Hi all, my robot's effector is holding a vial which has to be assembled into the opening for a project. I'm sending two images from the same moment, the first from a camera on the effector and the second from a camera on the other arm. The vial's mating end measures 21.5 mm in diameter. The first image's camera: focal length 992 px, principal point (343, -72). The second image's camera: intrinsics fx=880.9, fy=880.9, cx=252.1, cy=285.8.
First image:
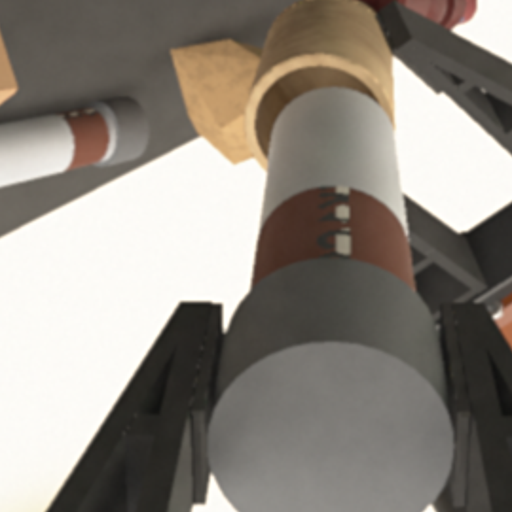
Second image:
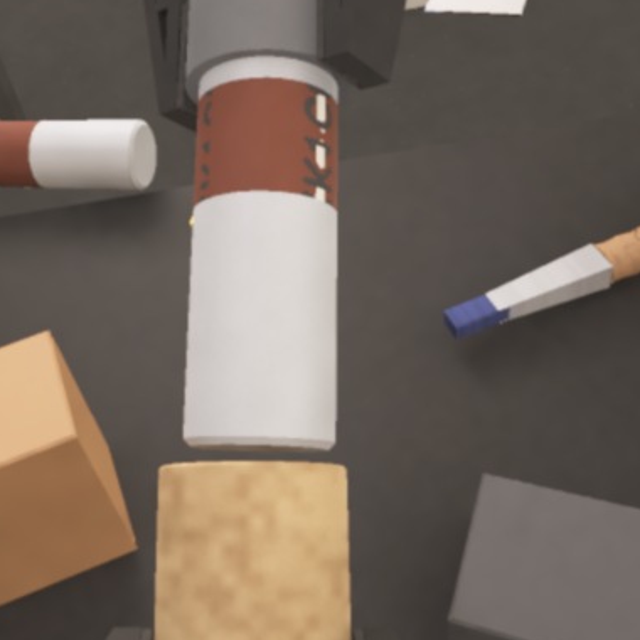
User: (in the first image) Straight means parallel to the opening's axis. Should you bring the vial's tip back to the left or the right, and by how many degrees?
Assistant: The right, 2.3°

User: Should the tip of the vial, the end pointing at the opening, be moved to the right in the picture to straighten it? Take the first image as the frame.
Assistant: Yes

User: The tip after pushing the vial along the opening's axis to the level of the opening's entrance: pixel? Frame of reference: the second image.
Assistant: (259, 466)

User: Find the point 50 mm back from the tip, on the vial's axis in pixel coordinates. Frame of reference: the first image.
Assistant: (331, 326)

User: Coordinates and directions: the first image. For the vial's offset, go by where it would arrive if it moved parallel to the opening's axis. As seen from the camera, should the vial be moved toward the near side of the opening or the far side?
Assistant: near

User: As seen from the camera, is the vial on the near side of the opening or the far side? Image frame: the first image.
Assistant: far

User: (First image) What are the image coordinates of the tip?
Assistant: (333, 142)

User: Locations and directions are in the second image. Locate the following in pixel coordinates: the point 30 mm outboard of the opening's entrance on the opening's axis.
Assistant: (252, 266)

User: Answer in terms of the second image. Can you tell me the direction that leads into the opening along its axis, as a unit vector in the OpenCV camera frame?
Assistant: [0.00, 0.97, -0.26]

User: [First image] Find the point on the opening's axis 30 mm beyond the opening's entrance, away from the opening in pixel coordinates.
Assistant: (307, 216)

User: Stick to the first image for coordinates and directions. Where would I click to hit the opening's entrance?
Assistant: (319, 126)

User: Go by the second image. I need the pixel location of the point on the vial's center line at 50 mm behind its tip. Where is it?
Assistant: (267, 119)

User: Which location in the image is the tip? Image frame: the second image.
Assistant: (259, 448)

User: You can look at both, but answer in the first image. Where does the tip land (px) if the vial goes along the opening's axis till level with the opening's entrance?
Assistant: (334, 136)

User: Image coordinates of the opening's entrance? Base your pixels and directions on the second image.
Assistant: (252, 467)

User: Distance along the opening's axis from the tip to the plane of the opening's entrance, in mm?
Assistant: 2.5 mm

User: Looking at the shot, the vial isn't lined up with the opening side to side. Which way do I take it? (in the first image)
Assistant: Left

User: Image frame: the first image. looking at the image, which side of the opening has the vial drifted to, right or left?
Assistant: right

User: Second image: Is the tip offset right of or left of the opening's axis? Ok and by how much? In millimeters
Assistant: right, 0.9 mm

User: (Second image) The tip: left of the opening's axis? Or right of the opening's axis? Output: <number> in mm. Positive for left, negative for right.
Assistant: -0.9

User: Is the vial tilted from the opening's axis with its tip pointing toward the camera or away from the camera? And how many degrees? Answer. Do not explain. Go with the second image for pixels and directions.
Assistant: away, 1.6 degrees

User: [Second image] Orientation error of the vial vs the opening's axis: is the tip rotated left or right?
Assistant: left
